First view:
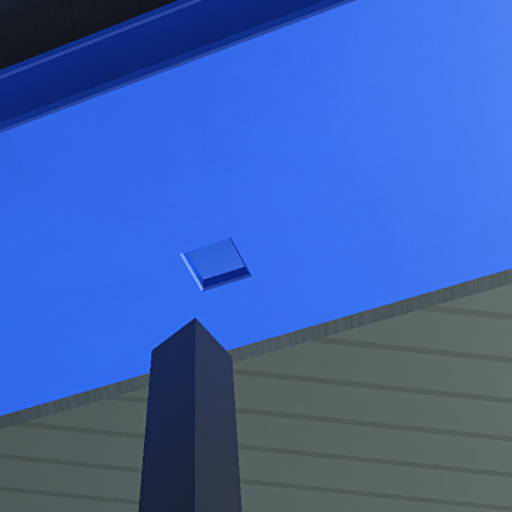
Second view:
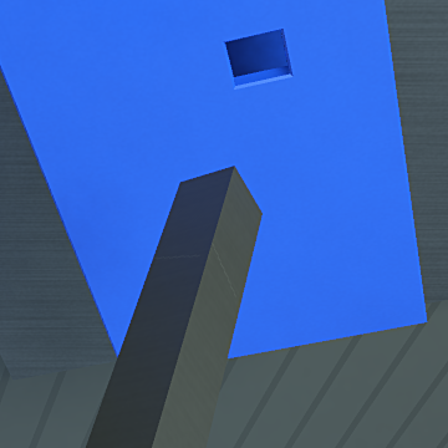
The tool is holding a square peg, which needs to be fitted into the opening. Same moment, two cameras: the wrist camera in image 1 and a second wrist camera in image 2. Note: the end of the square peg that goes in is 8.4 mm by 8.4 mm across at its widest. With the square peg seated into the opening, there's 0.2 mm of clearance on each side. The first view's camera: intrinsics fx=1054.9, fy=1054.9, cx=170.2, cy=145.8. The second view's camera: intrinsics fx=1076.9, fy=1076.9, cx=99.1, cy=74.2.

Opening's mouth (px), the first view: [216, 265]
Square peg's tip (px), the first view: [191, 353]
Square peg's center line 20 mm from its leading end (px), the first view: [191, 430]
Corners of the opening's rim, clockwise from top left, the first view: [182, 254], [229, 239], [249, 275], [203, 289]
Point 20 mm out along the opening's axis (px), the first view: [214, 348]
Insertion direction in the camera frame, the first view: [0.05, -0.57, 0.82]
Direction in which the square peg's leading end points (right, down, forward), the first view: [0.02, -0.31, 0.95]
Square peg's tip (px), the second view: [221, 197]
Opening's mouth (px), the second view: [257, 59]
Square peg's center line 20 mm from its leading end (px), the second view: [191, 298]
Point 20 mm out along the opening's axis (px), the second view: [276, 142]
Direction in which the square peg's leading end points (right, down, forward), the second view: [0.27, -0.51, 0.81]
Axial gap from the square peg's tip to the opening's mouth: 29.1 mm
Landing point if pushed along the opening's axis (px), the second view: [201, 70]
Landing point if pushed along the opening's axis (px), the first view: [197, 228]
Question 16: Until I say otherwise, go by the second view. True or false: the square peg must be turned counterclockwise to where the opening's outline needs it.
False
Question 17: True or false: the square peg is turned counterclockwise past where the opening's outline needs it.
True
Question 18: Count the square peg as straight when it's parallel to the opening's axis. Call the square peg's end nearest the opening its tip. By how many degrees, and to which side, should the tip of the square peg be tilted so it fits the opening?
15° to the left
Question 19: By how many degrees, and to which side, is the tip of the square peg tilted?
15° to the right
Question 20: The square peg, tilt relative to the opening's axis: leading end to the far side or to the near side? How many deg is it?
8 degrees to the far side
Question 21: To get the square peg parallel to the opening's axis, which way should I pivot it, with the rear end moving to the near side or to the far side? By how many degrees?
8 degrees to the far side
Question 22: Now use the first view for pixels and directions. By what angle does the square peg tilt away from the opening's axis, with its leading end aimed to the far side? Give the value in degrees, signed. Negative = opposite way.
17
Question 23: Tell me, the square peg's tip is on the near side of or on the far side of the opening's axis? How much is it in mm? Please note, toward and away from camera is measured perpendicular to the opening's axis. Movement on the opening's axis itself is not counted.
8.2 mm to the near side
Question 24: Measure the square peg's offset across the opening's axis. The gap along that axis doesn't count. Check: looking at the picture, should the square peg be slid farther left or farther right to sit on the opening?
Farther right
